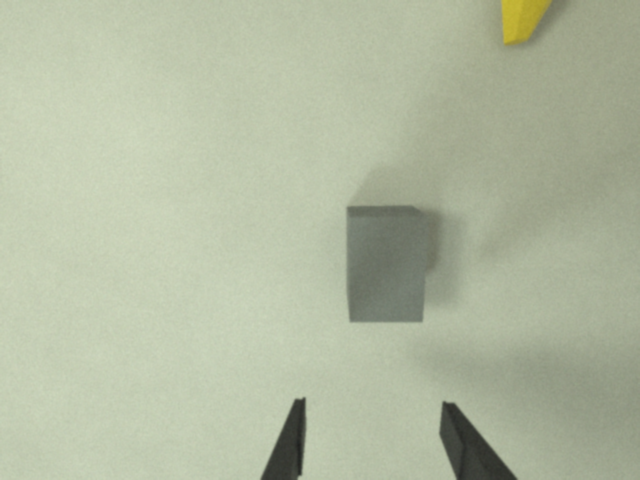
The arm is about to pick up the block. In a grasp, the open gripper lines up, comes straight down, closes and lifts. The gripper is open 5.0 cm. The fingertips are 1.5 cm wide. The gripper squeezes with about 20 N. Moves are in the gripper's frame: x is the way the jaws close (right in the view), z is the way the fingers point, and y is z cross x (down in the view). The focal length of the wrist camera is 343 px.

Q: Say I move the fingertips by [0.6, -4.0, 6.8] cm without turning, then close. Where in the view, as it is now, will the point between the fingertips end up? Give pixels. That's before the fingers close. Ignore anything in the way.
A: [371, 260]

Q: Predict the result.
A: It's held firmly, and lifts cleanly.

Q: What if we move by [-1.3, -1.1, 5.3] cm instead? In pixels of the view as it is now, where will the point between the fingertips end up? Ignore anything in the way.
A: [336, 321]

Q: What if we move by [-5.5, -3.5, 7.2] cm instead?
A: [261, 264]

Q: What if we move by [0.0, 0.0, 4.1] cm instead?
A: [363, 354]

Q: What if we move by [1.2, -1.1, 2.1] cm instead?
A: [396, 356]

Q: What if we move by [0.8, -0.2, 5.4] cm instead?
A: [376, 336]

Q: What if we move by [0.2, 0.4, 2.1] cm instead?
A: [371, 387]

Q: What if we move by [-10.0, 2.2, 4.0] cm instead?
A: [165, 389]
